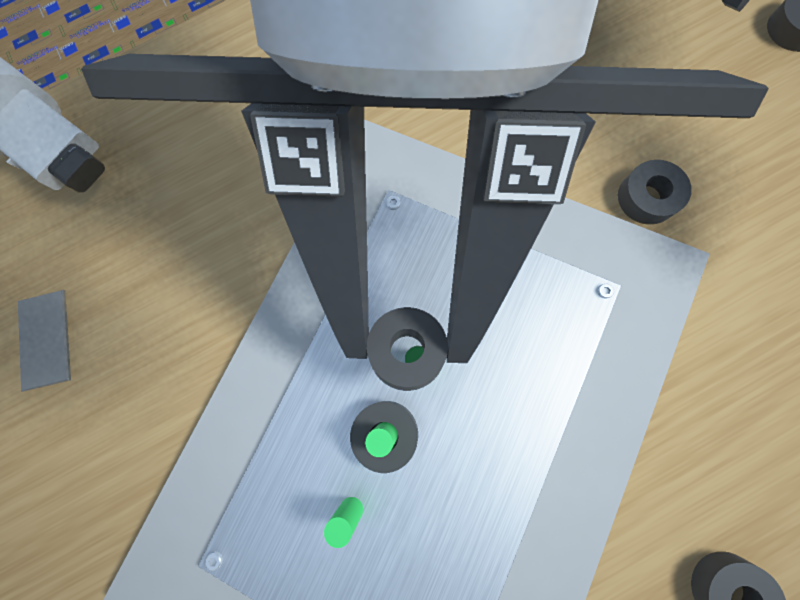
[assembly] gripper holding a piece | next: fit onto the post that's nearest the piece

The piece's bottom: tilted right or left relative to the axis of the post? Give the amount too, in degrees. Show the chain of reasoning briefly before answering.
Bottom at (407, 352)
10 mm back along its center line: (407, 346)
If it were straight, that would be at (405, 350)
The difference has a component of 1.8 px right
At about 3.04 px/mm, that's 1.8 / 3.04 = 0.6 mm
Its tail end leans asin(0.6 / 10) = 3° that way, so its bottom points left
So: left, 3 degrees
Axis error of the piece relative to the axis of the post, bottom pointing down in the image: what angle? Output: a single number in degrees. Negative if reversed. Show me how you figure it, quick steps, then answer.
Bottom at (407, 352)
10 mm back along its center line: (407, 346)
If it were straight, that would be at (405, 350)
The difference has a component of 4.5 px up in the image
At about 3.06 px/mm, that's 4.5 / 3.06 = 1.5 mm
Its tail end leans asin(1.5 / 10) = 9° that way, so its bottom points down in the image
So: 9
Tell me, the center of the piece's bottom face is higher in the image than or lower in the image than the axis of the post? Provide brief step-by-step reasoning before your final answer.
Bottom at (407, 352), post at (417, 358)
Gap along the axis ≈ 6.6 mm
Pushed straight on, it lands at (407, 353)
Its miss has a component of 5.1 px up in the image
Scale that way ≈ 2.75 px/mm
Offset = 5.1 / 2.75 = 1.9 mm
So: higher
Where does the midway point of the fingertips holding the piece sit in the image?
(406, 354)
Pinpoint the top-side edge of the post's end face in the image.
(417, 345)
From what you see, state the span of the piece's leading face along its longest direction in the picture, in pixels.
76 px
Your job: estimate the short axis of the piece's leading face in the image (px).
74 px
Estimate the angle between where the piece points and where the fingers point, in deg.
32 degrees
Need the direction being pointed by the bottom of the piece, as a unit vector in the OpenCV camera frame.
[0.01, 0.34, 0.94]
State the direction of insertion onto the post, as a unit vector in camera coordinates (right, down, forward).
[0.07, 0.19, 0.98]
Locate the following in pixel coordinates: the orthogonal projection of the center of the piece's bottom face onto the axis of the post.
(417, 357)
